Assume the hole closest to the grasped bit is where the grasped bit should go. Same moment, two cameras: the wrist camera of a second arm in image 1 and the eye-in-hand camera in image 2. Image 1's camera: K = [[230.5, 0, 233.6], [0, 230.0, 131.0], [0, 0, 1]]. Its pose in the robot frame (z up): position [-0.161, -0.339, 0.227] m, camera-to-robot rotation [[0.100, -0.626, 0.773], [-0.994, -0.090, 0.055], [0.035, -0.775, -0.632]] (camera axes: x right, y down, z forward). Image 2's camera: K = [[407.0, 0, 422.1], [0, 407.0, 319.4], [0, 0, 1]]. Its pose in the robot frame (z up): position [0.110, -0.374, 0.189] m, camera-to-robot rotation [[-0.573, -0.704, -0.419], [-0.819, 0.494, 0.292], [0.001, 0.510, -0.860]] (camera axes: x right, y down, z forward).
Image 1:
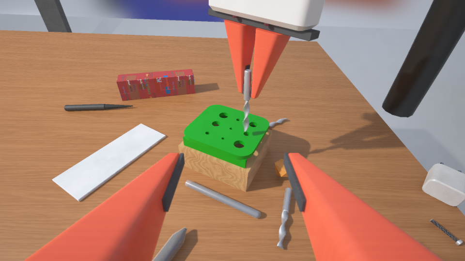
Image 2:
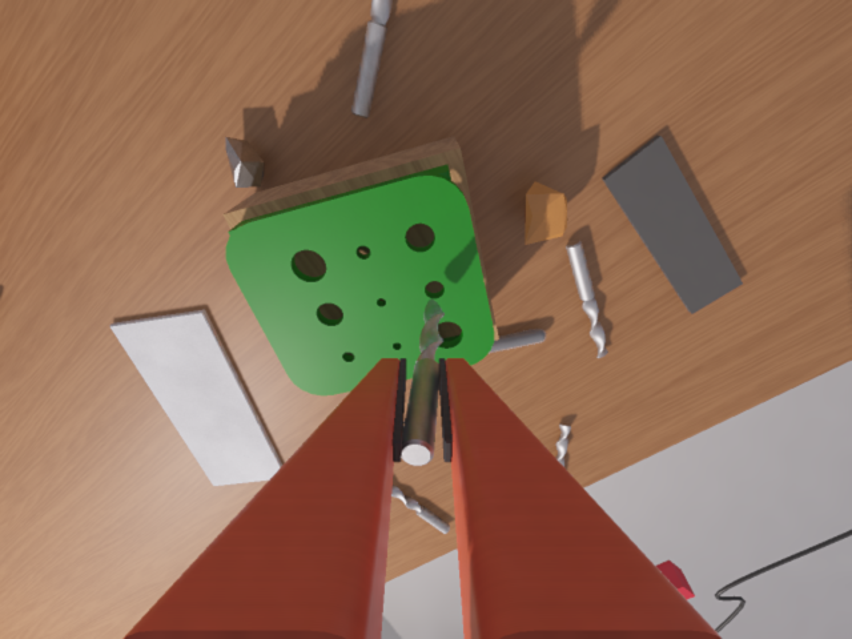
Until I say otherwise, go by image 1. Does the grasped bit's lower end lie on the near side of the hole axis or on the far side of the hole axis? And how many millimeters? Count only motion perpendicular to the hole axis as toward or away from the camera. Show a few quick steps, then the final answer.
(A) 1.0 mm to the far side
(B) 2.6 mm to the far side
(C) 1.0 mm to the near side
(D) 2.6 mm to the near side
Image 1: leading end at (245, 130), hole at (246, 133)
Image 2: leading end at (435, 307), hole at (434, 289)
Let g be the gap along the axis, d the offset away from image 1's camera, and s the offset to the right in image 1
s ≈ -1.7 mm
In image 1 it looks 4.2 mm out along the axis: 0.77 g + 0.64 d = 4.2
In image 2 it looks 6.2 mm out along the axis: 0.45 g - 0.76 d - 0.46 s = 6.2
Solving: g = 7.6 mm, d = -2.6 mm
So: D
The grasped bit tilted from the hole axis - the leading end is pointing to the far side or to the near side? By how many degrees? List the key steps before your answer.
If it were straight, the grasped bit would be seen about 51° from end-on
It's seen about 57° from end-on
Its back end leans 57 - 51 = 6° to the far side, so its leading end points to the near side
So: Near side, 6 degrees
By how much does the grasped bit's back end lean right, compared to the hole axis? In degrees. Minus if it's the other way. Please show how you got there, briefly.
Leading end at (245, 130)
50 mm back along its center line: (247, 90)
If it were straight, that would be at (248, 92)
The difference has a component of 1.8 px left
At about 0.97 px/mm, that's 1.8 / 0.97 = 1.9 mm
Its back end leans asin(1.9 / 50) = 2° that way, so its leading end points right
So: -2
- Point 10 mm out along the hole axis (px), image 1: (247, 127)
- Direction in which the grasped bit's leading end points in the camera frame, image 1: [-0.01, 0.83, 0.55]
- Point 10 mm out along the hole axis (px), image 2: (435, 302)
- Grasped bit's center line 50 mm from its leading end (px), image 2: (424, 392)
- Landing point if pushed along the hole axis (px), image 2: (434, 297)
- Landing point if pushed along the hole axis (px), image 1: (245, 135)
